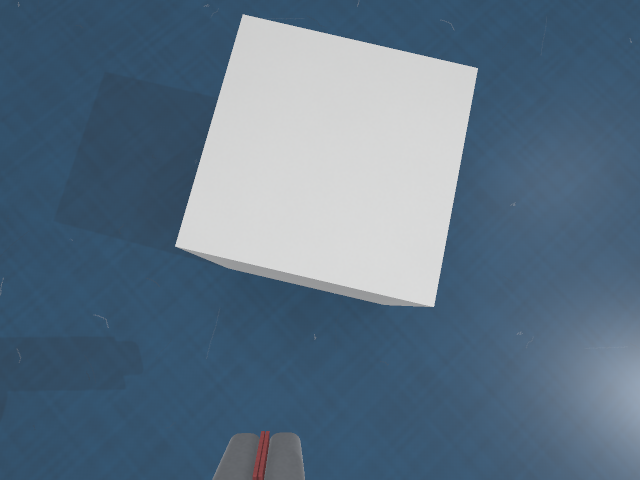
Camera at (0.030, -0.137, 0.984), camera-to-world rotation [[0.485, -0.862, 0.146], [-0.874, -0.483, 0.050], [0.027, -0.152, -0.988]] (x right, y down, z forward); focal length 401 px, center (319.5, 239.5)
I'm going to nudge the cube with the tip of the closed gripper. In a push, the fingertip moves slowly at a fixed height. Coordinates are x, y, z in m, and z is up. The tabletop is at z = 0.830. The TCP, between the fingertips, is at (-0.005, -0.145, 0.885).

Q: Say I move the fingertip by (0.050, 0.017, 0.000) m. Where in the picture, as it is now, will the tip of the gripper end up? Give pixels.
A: (306, 232)

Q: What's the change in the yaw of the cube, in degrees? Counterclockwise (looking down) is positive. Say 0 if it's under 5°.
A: 0

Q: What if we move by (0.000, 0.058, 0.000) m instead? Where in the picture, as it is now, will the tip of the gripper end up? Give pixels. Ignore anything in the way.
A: (52, 328)

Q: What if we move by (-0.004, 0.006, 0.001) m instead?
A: (234, 456)

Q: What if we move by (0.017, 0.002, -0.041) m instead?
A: (297, 357)

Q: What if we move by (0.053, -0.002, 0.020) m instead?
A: (400, 244)

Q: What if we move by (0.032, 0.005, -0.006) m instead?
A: (315, 316)
